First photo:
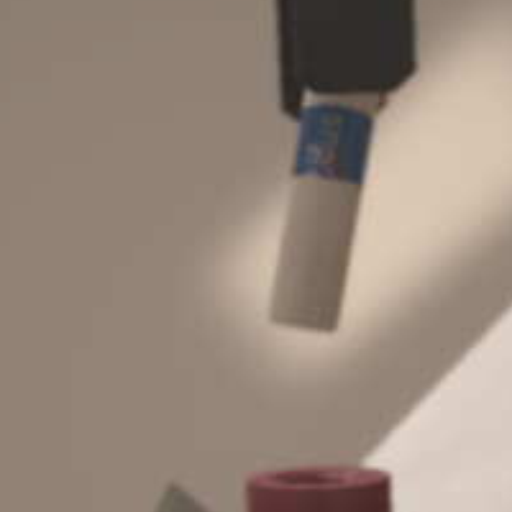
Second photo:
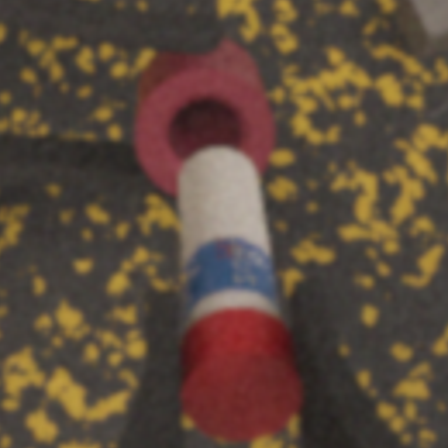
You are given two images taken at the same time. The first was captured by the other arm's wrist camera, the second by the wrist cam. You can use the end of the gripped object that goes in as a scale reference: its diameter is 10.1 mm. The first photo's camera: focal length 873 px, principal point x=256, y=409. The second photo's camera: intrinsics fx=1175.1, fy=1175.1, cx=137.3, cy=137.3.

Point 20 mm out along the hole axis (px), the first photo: x=311, y=333
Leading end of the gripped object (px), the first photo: x=301, y=327

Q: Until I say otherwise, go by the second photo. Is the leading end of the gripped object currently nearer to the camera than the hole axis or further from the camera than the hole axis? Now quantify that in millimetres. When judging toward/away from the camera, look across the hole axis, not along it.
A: Nearer, 1.2 mm
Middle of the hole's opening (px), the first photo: x=317, y=476

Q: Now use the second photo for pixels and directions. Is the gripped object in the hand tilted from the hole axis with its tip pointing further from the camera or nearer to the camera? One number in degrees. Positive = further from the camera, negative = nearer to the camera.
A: -12.7
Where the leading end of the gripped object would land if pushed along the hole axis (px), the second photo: x=210, y=128
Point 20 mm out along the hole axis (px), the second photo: x=211, y=185
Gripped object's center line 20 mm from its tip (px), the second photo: x=227, y=273
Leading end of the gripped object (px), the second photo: x=217, y=178
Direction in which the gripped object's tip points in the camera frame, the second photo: [0.00, -0.52, 0.86]
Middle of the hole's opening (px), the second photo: x=205, y=136
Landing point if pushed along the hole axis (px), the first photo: x=308, y=476
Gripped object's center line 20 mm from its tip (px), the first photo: x=326, y=185

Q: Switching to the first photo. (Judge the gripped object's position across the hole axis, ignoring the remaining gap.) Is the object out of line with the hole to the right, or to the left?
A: left

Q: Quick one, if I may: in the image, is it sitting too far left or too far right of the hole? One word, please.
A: left
